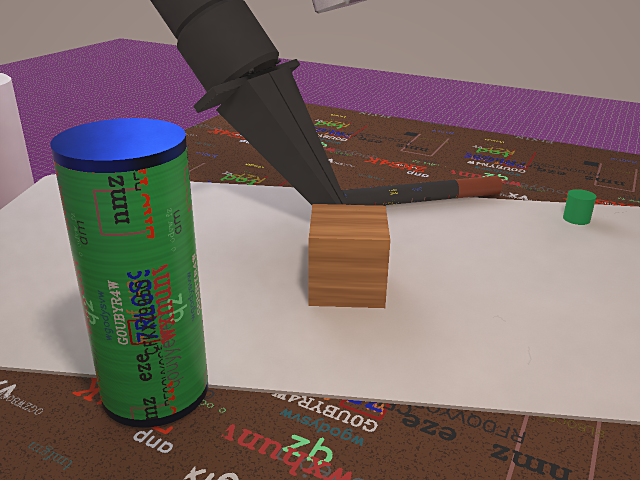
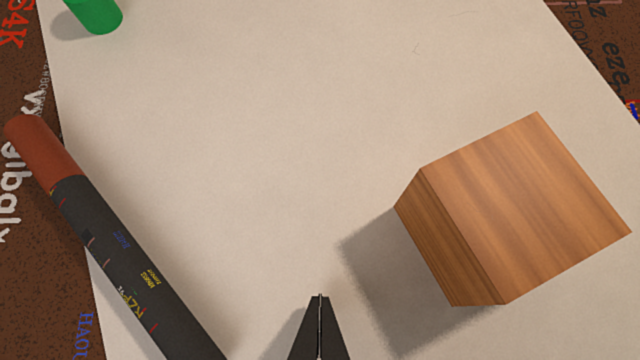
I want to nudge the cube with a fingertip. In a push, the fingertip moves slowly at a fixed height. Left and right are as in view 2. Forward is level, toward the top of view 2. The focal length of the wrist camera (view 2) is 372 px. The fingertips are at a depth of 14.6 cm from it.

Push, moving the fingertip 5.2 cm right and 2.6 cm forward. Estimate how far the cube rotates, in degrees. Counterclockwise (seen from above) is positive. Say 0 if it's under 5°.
0
